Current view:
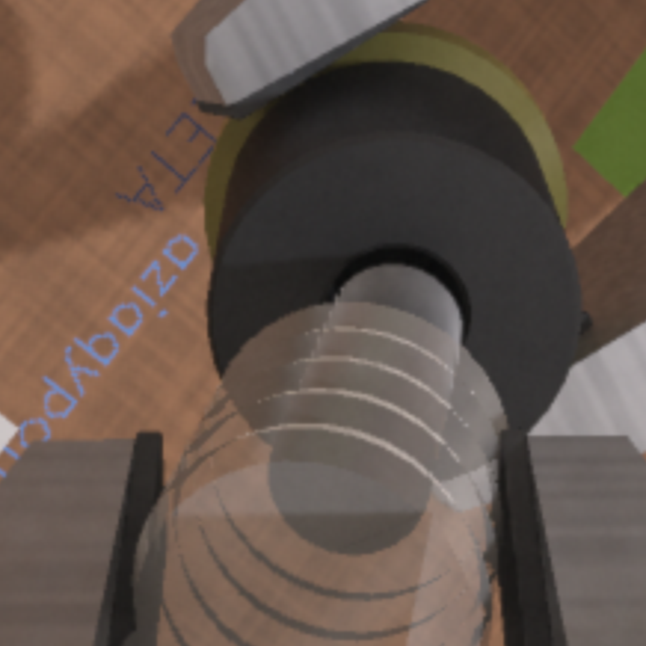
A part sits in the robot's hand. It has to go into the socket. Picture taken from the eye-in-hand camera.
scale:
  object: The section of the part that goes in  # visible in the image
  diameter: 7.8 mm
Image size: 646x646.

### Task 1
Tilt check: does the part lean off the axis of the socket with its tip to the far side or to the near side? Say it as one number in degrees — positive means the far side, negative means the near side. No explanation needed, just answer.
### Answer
1.9

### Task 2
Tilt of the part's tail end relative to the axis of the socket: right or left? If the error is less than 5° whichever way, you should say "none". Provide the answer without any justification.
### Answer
left

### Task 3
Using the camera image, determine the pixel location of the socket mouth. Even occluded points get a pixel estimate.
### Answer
[395, 315]

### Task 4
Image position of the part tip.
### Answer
[396, 327]

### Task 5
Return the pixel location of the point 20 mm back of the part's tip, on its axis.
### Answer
[344, 490]

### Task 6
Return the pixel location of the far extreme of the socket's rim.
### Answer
[400, 381]

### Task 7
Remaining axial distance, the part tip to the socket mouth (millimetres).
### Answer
2.1 mm

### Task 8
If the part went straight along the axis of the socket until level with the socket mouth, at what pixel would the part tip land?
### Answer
[394, 313]
